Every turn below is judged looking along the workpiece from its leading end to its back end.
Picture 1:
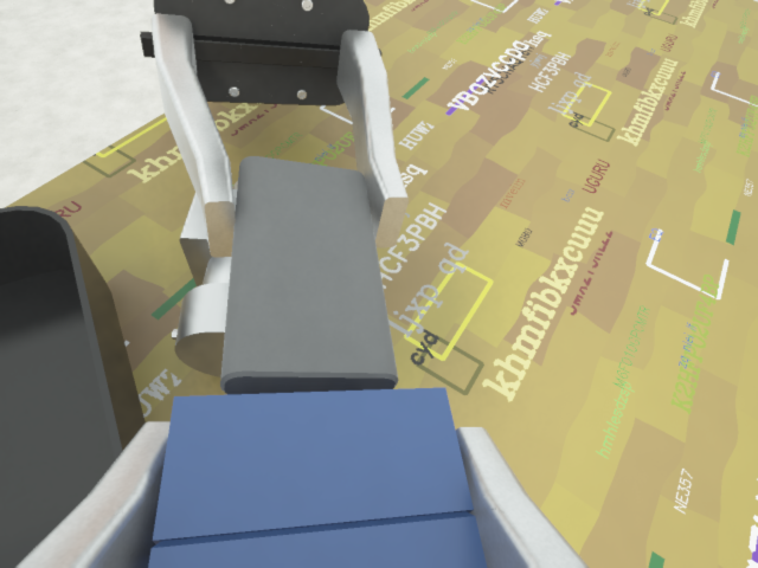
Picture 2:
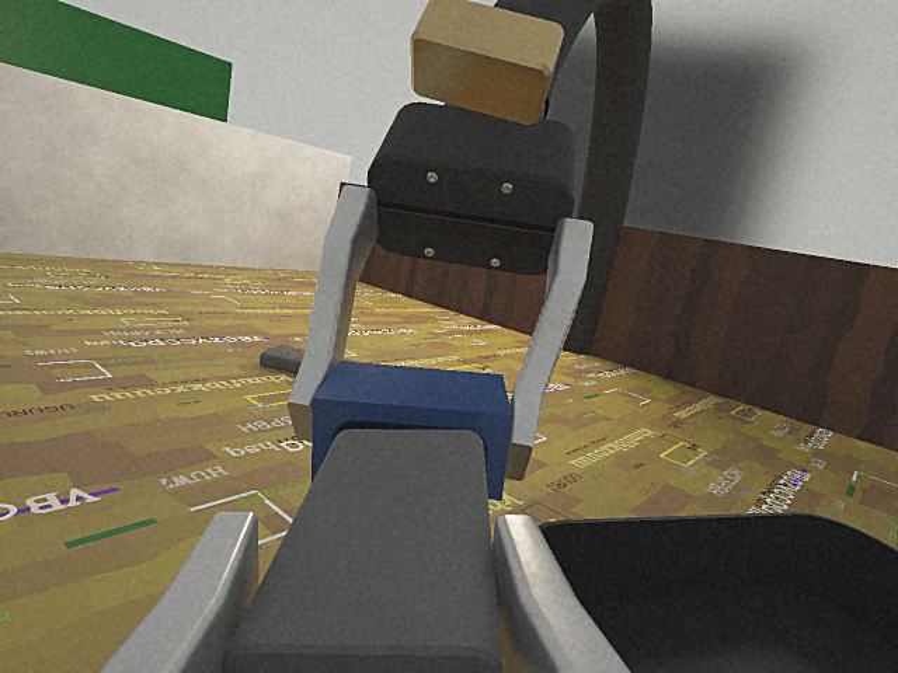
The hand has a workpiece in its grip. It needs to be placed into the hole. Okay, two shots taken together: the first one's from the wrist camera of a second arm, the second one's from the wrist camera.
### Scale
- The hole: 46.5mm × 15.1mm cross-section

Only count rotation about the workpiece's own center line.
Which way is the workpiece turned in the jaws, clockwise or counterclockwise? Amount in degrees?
Clockwise, 5°
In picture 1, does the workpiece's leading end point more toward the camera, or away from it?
Toward
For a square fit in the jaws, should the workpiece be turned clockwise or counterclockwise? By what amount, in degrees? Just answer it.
Counterclockwise, 5°
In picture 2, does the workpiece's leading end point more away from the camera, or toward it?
Away
